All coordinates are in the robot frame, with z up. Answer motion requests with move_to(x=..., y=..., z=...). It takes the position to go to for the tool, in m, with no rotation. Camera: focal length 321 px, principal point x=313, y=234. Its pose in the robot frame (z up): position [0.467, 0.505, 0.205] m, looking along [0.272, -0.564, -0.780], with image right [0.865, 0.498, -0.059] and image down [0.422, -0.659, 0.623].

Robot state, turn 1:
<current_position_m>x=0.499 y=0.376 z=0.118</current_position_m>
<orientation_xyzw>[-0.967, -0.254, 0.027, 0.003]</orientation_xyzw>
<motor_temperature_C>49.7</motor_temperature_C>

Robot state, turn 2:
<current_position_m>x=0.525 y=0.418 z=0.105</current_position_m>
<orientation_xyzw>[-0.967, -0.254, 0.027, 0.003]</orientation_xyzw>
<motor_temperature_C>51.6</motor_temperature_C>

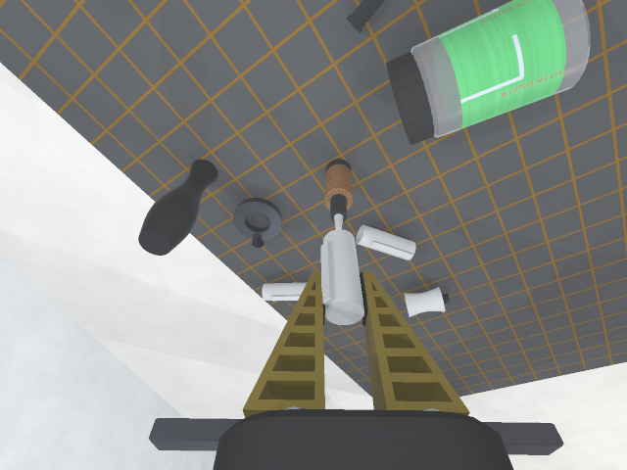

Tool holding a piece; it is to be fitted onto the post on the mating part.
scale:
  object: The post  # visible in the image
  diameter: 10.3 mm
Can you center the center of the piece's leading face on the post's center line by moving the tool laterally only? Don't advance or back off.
move_to(x=0.526, y=0.417, z=0.105)

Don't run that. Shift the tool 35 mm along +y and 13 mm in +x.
move_to(x=0.538, y=0.453, z=0.105)

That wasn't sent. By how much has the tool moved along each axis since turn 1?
x=0.026 y=0.042 z=-0.013
